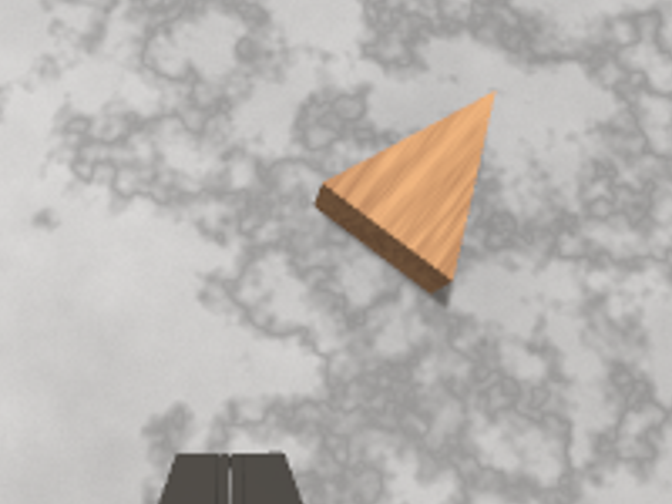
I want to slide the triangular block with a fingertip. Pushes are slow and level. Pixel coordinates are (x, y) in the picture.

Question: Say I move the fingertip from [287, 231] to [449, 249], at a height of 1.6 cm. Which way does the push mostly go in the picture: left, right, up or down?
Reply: right

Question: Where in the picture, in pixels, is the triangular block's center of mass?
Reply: [413, 195]

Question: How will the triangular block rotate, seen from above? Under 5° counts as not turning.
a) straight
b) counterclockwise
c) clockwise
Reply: b
